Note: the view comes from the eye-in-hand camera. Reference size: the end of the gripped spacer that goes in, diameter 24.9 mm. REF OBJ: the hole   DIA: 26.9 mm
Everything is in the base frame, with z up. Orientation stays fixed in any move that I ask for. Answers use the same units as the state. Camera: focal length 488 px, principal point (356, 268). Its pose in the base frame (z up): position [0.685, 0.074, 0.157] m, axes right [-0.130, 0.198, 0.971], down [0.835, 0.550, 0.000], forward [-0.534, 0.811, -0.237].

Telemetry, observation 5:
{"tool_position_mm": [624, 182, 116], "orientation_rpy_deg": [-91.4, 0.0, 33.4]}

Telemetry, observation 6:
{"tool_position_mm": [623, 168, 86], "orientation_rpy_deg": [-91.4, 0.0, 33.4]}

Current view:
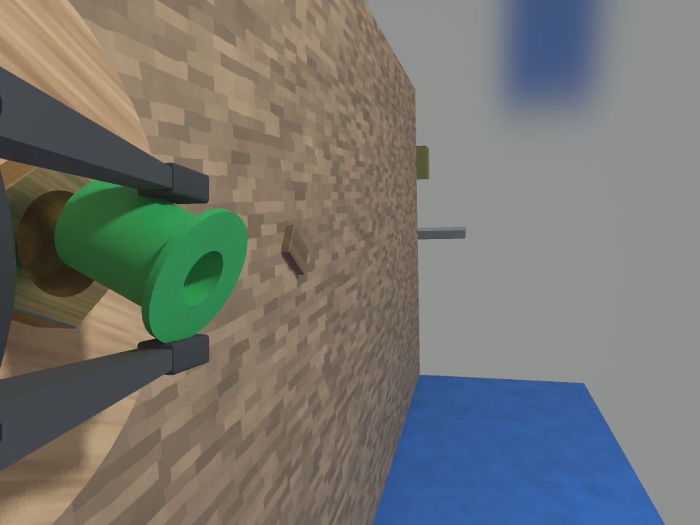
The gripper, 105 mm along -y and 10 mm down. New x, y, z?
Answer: [623, 63, 76]

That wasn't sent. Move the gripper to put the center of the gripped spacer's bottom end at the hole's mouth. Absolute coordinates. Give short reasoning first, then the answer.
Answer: Now at [623, 168, 86]
Move by [4, 3, -10]
x: 623 + 4 = 627
y: 168 + 3 = 171
z: 86 - 10 = 76
So: [627, 171, 76]

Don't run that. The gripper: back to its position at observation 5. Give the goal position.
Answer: [624, 182, 116]
